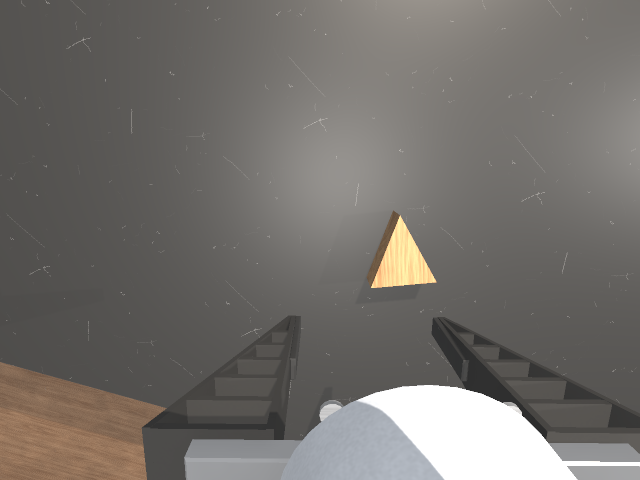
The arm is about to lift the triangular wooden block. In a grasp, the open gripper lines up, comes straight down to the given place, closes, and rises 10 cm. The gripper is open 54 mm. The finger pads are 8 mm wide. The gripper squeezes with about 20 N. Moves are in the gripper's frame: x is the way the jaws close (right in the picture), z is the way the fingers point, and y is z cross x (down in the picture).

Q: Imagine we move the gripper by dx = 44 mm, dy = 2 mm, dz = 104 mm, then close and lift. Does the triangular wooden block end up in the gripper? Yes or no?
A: Yes

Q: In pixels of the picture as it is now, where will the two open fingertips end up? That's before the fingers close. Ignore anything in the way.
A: (372, 261) and (450, 262)

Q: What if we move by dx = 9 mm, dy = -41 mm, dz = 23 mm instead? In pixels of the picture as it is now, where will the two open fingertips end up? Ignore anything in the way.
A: (322, 217) and (442, 218)

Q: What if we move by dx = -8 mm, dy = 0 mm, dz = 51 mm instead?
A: (290, 283) and (389, 284)

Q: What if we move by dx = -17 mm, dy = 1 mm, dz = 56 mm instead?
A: (275, 282) and (371, 283)

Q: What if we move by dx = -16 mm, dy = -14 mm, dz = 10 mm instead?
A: (264, 283) and (390, 284)
